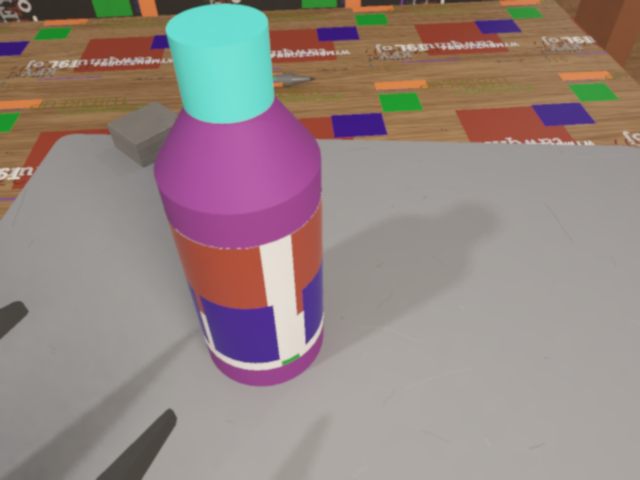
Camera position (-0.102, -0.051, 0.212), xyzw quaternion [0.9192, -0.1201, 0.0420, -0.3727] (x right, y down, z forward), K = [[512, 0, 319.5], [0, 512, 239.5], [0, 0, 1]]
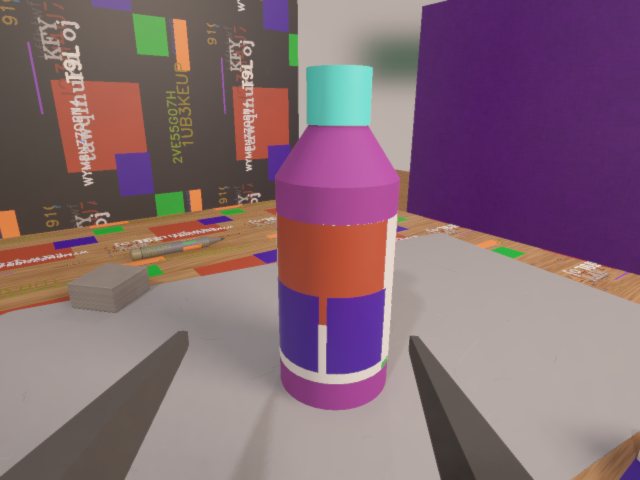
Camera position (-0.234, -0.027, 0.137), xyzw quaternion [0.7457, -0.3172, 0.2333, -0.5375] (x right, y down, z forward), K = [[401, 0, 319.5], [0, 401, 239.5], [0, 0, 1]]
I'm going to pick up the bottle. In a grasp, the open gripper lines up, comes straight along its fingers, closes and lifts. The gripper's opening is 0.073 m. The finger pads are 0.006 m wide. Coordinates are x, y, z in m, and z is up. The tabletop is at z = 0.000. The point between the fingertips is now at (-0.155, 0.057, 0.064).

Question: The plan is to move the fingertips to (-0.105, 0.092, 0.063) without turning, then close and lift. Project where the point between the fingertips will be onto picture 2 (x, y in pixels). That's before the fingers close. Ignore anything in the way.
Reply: (325, 271)

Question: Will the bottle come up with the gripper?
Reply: Yes.

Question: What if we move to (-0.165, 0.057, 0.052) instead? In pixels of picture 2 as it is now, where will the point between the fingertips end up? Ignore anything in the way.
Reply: (275, 382)

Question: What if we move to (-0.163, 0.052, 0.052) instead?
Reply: (291, 389)
